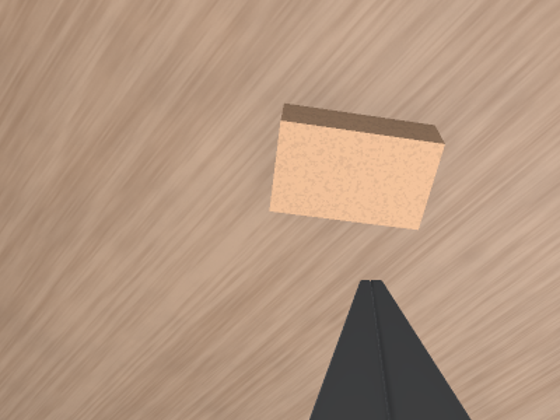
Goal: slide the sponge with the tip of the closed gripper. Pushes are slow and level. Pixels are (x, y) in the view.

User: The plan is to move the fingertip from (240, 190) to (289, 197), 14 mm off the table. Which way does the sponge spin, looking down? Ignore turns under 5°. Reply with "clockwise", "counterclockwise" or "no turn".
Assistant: counterclockwise
